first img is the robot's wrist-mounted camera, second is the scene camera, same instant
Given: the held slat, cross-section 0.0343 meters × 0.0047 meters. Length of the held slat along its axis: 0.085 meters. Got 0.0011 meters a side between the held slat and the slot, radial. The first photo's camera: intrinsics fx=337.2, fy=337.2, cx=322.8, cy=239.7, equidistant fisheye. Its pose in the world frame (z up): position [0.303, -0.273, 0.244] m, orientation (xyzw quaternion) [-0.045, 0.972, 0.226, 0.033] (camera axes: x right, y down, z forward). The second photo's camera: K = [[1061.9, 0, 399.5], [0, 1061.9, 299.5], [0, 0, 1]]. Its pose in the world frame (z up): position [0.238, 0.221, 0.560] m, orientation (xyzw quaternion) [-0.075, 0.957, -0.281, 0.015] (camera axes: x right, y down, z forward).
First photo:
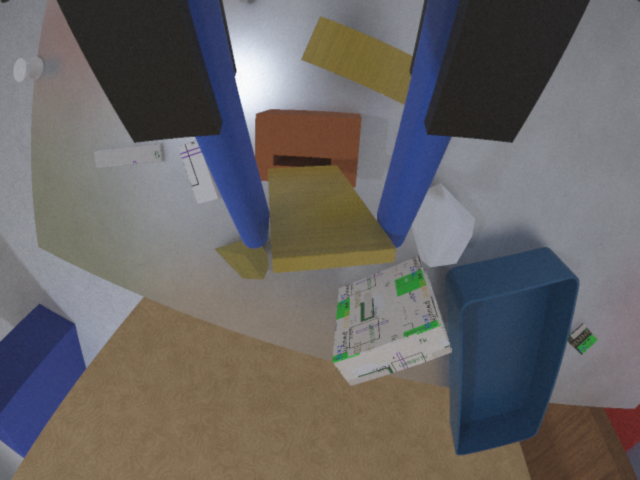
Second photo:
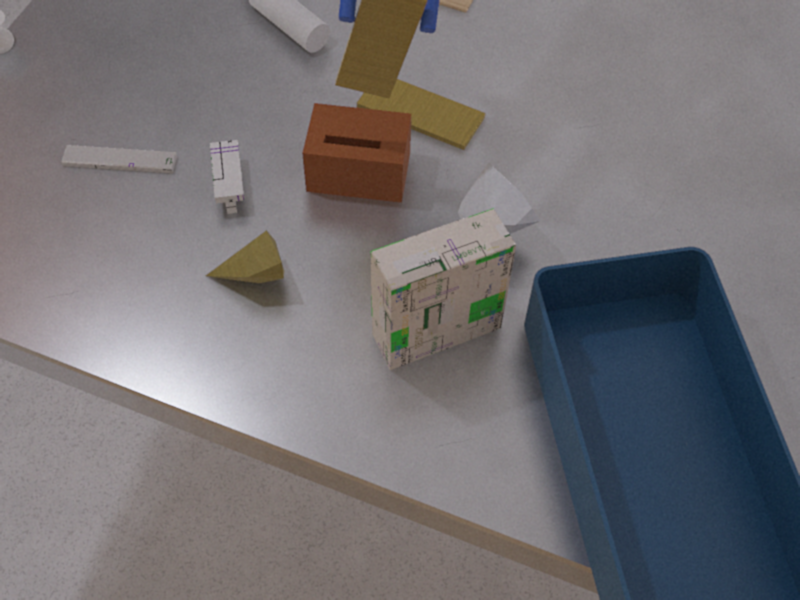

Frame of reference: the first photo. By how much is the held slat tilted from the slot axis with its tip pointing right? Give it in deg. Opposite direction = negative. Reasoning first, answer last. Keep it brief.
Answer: Tip at (302, 171)
50 mm back along its center line: (317, 210)
If it were straight, that would be at (282, 205)
The difference has a component of 33.7 px right
At about 2.75 px/mm, that's 33.7 / 2.75 = 12.3 mm
Its back end leans asin(12.3 / 50) = 14° that way, so its tip points left
Final answer: -14

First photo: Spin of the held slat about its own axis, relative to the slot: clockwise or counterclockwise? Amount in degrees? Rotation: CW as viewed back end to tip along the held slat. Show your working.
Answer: Across its tip, its midline runs from (268, 173) to (336, 169)
Matched to the slot, that would run from (268, 171) to (336, 171)
So it's rolled about 3° counterclockwise
Final answer: Counterclockwise, 3°

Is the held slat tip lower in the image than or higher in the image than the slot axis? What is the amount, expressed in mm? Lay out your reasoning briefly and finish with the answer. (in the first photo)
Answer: Tip at (302, 171), slot at (301, 162)
Gap along the axis ≈ 42.9 mm
Pushed straight in, it lands at (312, 154)
Its miss has a component of 7.9 px toward the top of the picture
Scale that way ≈ 1.56 px/mm
Offset = 7.9 / 1.56 = 5.1 mm
Final answer: Higher, 5.1 mm

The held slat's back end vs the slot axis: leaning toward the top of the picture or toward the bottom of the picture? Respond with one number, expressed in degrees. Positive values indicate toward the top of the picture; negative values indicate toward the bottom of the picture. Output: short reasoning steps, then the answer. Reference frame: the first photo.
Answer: Tip at (302, 171)
50 mm back along its center line: (317, 210)
If it were straight, that would be at (282, 205)
The difference has a component of 5.6 px toward the bottom of the picture
At about 2.6 px/mm, that's 5.6 / 2.6 = 2.2 mm
Its back end leans asin(2.2 / 50) = 3° that way, so its tip points toward the top of the picture
Final answer: -3

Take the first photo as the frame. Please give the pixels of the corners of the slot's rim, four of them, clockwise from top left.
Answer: (273, 155), (331, 158), (330, 169), (273, 165)

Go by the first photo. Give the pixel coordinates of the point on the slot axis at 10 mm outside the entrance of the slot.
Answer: (299, 165)

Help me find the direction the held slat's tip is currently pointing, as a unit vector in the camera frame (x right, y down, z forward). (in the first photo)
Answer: [-0.16, -0.47, 0.87]

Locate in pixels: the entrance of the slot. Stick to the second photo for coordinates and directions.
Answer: (352, 141)

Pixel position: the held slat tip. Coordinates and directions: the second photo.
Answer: (362, 89)

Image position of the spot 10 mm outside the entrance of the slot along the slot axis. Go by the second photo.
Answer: (351, 131)

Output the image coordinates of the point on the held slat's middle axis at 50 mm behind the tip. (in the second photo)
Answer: (382, 33)

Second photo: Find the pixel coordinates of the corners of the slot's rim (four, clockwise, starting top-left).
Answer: (325, 134), (381, 140), (379, 148), (323, 142)

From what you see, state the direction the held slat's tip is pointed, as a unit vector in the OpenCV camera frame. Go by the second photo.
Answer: [-0.25, 0.47, 0.85]

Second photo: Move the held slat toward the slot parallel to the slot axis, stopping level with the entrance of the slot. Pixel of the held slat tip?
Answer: (363, 136)
